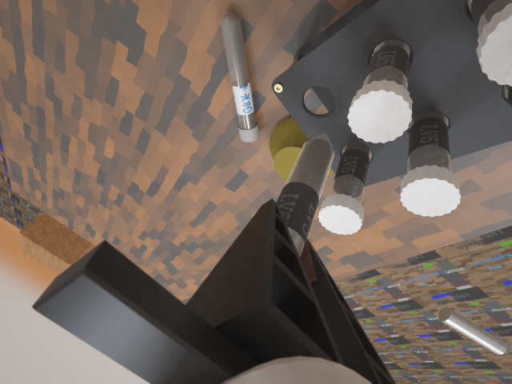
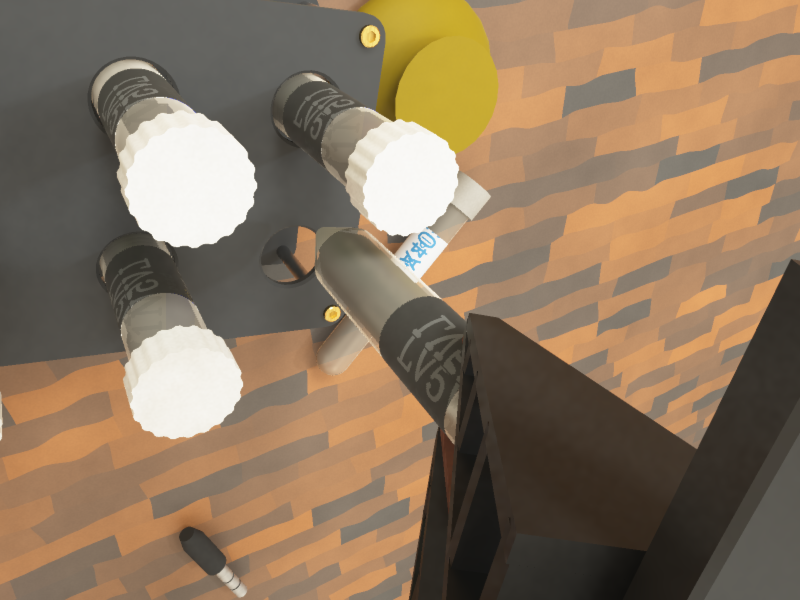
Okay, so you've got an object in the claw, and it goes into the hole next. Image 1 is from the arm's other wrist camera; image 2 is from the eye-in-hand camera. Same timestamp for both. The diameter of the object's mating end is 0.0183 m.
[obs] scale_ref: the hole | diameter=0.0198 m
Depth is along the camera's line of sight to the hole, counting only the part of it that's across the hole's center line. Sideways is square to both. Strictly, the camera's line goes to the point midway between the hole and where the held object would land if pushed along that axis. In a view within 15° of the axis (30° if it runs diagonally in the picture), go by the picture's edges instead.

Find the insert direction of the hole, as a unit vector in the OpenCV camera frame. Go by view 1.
[0.37, -0.66, 0.66]
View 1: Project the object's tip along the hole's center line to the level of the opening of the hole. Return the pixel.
(330, 121)
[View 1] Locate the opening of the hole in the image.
(318, 102)
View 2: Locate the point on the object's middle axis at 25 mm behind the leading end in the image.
(361, 275)
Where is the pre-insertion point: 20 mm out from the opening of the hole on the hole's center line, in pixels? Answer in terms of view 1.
(310, 118)
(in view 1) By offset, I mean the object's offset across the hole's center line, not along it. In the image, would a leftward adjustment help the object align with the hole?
Yes
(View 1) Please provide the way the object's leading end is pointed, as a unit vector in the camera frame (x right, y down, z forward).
[0.37, -0.66, 0.66]
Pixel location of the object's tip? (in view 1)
(324, 136)
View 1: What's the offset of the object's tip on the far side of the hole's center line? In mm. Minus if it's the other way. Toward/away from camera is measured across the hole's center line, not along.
9.5
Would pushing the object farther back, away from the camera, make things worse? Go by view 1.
Yes
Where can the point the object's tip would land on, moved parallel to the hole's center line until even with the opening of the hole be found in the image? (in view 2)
(301, 211)
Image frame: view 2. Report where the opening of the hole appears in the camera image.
(293, 257)
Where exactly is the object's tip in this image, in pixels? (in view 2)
(323, 234)
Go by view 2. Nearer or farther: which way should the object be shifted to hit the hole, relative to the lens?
Farther
